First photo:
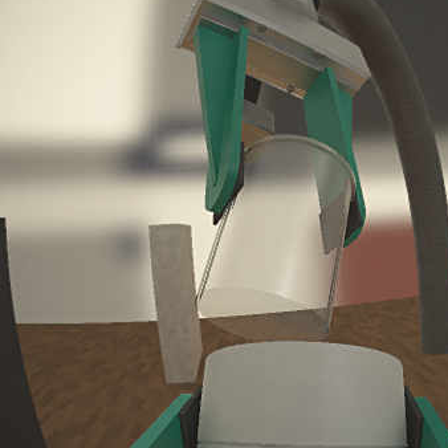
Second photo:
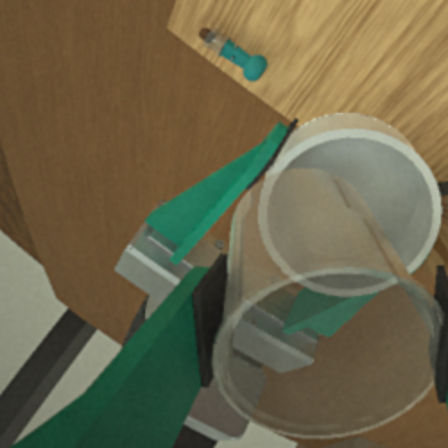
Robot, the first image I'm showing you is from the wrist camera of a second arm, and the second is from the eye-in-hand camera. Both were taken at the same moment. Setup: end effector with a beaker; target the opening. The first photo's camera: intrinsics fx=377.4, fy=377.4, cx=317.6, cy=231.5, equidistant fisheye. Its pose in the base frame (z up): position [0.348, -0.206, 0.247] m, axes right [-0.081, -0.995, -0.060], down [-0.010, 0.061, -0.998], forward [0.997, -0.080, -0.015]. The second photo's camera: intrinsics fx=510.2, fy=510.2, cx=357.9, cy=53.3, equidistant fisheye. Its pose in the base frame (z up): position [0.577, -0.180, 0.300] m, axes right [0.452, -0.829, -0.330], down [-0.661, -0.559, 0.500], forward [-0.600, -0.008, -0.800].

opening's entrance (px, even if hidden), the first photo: x=303, y=372
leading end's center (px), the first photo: x=260, y=320
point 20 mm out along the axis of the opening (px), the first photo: x=305, y=310
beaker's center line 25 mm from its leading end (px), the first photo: x=277, y=249
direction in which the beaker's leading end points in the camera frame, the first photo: [-0.15, 0.80, -0.59]
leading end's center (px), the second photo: x=302, y=233
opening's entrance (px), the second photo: x=350, y=218
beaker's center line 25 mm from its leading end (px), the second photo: x=313, y=280
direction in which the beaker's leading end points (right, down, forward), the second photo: [-0.21, -0.14, 0.97]
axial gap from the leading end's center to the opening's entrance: 13.2 mm
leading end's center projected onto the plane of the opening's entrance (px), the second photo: x=302, y=215
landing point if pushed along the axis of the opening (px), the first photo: x=257, y=364
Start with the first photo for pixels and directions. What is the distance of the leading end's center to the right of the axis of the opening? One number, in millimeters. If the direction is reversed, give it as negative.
-13.3
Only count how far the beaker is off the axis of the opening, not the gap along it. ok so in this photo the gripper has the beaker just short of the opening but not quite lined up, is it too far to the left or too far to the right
too far to the left
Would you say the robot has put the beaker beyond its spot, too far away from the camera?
No
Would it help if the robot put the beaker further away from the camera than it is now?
Yes
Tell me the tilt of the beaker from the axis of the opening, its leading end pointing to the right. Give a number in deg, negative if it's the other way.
-8
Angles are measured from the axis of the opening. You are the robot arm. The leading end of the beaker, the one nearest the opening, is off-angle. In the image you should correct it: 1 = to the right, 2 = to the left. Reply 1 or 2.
1
